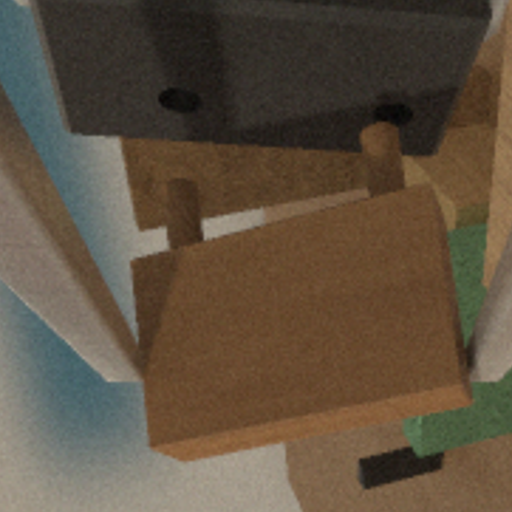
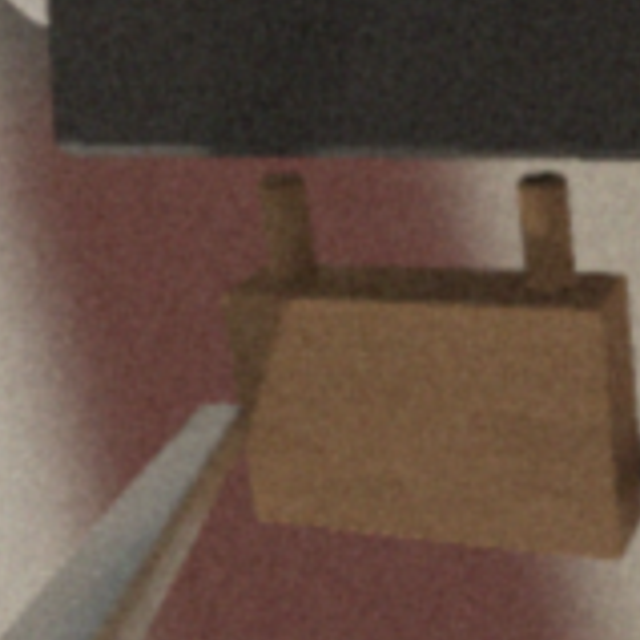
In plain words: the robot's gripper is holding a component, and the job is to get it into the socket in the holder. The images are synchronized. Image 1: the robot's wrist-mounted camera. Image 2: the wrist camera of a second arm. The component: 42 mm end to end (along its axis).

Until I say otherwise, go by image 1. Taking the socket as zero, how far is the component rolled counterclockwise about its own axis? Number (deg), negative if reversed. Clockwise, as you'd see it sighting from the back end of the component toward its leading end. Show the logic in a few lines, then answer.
Across its leading end, its midline runs from (164, 189) to (396, 125)
Matched to the socket, that would run from (151, 165) to (397, 151)
So it's rolled about 23° counterclockwise
Answer: 23
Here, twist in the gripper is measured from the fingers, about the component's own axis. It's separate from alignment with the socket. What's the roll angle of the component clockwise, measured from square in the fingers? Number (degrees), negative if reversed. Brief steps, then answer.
Across its leading end, its midline runs from (164, 189) to (396, 125)
Square in the fingers, that would run from (152, 172) to (398, 144)
So it's rolled about 17° counterclockwise
Answer: -17
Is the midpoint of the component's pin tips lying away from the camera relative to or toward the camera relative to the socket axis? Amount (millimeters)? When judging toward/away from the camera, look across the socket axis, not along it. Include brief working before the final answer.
Image 1: leading end at (276, 158), socket at (287, 108)
Image 2: leading end at (405, 176), socket at (420, 116)
Let g be the gap along the axis, d the offset away from image 1's camera, and s the offset to the right in image 1
s ≈ -1.7 mm
In image 1 it looks 7.1 mm out along the axis: 0.84 g + 0.55 d = 7.1
In image 2 it looks 6.7 mm out along the axis: 0.98 g - 0.21 d + 0.01 s = 6.7
Solving: g = 7.2 mm, d = 1.8 mm
Answer: 1.8 mm away
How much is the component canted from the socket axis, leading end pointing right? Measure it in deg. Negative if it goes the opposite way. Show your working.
Leading end at (276, 158)
30 mm back along its center line: (300, 346)
If it were straight, that would be at (274, 346)
The difference has a component of 25.8 px right
At about 6.84 px/mm, that's 25.8 / 6.84 = 3.8 mm
Its back end leans asin(3.8 / 30) = 7° that way, so its leading end points left
Answer: -7
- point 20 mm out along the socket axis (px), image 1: (287, 231)
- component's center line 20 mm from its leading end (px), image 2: (425, 342)
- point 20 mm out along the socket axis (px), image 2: (417, 290)
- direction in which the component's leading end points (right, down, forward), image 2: [-0.12, -0.96, -0.25]
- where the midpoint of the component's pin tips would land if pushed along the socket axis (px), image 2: (405, 112)
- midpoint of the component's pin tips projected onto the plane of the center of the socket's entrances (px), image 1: (276, 114)
